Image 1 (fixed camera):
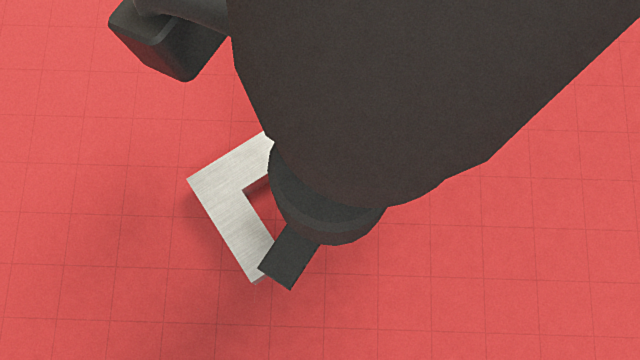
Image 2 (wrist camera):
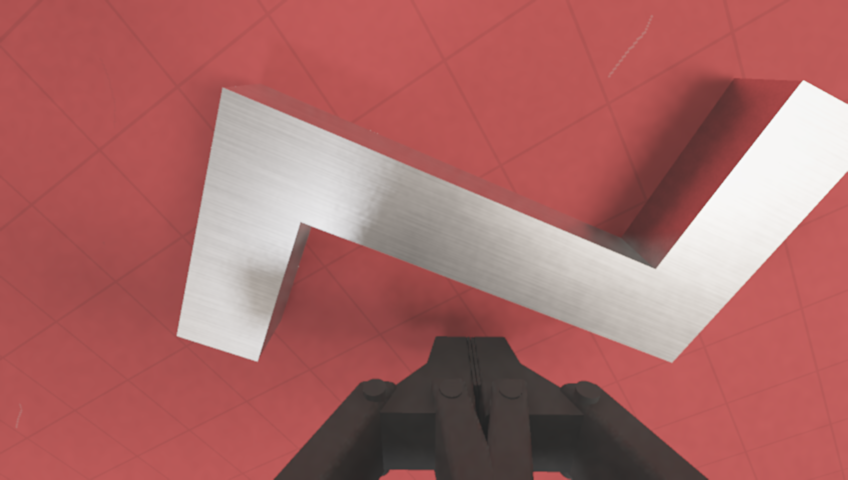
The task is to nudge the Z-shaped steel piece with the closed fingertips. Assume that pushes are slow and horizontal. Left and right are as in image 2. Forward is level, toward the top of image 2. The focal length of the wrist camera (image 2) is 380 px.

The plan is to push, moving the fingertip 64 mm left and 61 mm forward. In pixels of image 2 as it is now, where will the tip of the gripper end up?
(147, 111)

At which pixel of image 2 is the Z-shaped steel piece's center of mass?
(477, 230)

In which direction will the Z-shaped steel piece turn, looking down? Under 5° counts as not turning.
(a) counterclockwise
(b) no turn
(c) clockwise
c

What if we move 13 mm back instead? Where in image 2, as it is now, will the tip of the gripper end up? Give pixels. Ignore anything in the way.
(466, 401)

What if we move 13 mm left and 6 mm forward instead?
(416, 344)
